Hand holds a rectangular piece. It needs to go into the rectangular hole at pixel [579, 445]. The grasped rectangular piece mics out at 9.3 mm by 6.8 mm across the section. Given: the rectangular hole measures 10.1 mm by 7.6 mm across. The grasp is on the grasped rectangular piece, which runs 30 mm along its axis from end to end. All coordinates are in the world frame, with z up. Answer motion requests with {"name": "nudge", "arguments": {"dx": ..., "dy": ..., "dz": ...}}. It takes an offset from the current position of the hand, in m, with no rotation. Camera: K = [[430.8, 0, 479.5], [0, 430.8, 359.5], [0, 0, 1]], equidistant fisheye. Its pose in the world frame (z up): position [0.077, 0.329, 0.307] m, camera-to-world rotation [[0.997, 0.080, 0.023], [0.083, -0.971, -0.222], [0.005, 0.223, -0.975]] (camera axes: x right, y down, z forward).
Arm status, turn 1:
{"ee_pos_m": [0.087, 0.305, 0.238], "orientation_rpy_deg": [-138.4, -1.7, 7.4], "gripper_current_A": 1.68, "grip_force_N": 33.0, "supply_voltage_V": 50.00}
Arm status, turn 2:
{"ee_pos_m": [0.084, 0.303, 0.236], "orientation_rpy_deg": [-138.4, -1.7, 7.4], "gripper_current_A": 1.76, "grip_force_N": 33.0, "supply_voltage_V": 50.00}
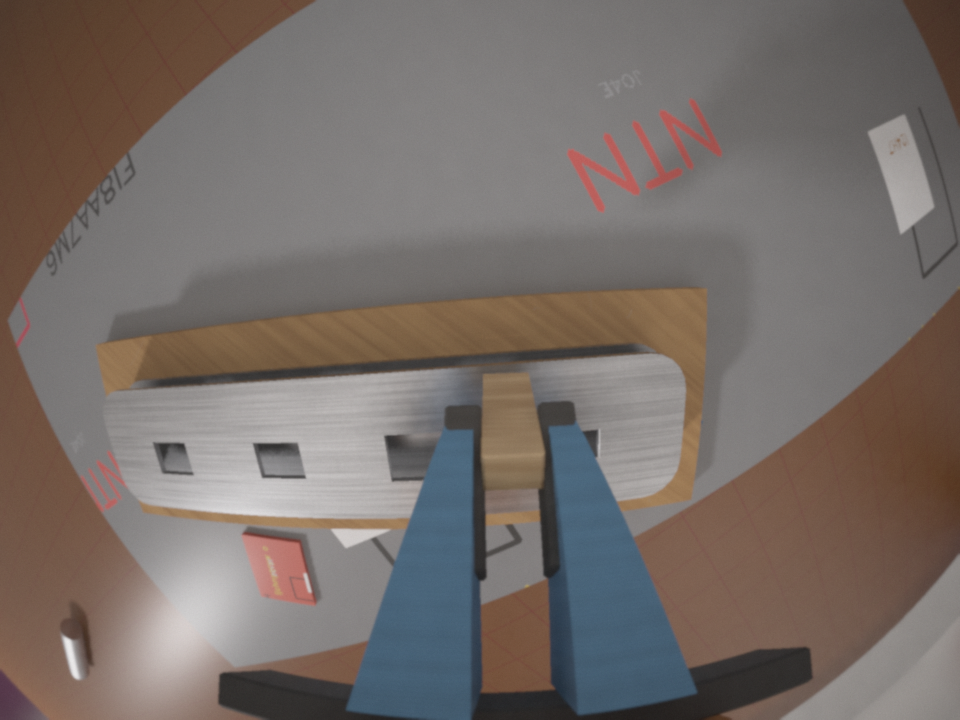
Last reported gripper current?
1.76 A
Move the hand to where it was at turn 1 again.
{"name": "nudge", "arguments": {"dx": 0.003, "dy": 0.002, "dz": 0.002}}
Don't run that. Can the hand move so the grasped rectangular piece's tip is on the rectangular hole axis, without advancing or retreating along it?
{"name": "nudge", "arguments": {"dx": 0.021, "dy": -0.016, "dz": 0.000}}
